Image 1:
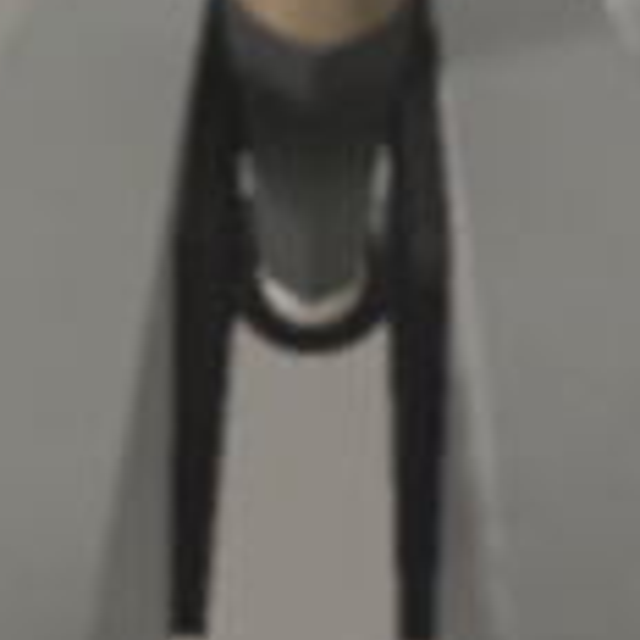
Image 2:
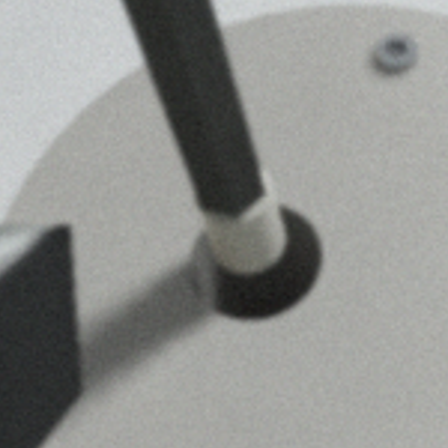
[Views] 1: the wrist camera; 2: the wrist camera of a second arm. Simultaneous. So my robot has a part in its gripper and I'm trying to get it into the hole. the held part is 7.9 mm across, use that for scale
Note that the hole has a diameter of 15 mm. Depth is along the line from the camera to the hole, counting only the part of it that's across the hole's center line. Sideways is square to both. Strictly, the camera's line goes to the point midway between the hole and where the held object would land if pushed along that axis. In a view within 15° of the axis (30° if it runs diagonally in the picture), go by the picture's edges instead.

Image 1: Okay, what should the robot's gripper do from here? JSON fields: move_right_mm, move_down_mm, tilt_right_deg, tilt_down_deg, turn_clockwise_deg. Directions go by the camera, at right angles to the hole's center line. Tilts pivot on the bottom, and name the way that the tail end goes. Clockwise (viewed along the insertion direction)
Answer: {"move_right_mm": 0.0, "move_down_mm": -1.1, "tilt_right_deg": 0, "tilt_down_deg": 0, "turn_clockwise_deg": 0}

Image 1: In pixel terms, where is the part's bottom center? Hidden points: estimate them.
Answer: (312, 273)

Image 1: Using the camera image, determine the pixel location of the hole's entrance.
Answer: (312, 261)

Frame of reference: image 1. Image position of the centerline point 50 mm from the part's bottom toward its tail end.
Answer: (315, 188)

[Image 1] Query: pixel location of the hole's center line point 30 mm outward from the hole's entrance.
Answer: (313, 215)

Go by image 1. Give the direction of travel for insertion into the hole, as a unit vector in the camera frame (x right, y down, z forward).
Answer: [0.02, 0.28, 0.96]

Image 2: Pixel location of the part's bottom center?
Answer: (250, 245)

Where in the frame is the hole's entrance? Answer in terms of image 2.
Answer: (255, 260)

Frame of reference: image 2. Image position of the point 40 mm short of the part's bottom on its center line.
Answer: (177, 27)

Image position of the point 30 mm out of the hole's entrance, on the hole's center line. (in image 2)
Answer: (206, 111)

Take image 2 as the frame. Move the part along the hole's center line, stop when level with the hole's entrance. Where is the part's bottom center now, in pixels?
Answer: (252, 252)

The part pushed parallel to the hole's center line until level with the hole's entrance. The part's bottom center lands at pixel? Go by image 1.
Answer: (312, 275)
